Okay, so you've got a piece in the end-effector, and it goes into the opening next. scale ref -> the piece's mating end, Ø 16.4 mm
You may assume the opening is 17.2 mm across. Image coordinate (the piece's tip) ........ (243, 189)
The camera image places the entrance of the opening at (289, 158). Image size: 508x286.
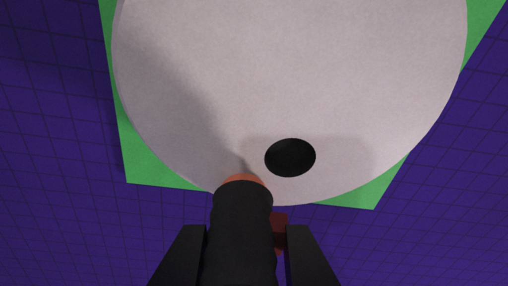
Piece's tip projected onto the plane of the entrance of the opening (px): (243, 188)
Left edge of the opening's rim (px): (264, 160)
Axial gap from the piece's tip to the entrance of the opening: 0 mm
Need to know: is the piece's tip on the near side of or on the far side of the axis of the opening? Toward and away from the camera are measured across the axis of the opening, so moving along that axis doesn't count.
Far side
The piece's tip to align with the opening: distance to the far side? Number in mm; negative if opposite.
-13
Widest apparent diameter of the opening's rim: 52 px
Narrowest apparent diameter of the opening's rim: 39 px
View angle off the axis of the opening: 41°
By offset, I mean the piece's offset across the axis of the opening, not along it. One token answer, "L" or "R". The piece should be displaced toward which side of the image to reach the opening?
R
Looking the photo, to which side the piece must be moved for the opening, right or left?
Right
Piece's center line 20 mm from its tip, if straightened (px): (241, 237)
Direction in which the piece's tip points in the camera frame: [0.01, -0.60, 0.80]
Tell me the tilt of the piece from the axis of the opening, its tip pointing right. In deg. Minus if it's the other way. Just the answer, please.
0
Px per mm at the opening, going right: 3.0
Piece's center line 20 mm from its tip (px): (241, 237)
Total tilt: 0°
